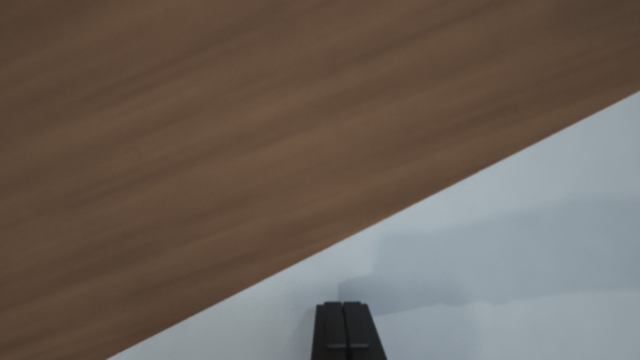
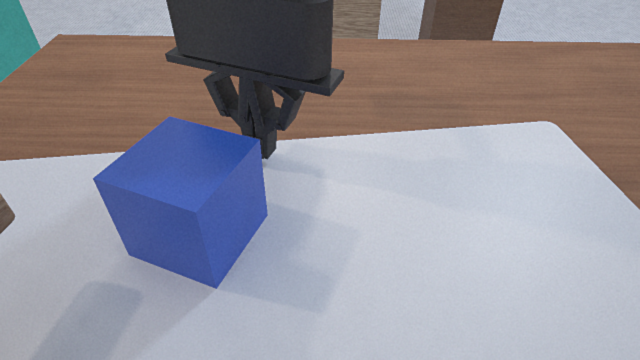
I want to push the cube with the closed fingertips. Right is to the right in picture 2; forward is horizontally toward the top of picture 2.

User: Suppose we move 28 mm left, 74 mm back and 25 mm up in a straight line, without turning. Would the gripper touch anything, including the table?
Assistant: Yes
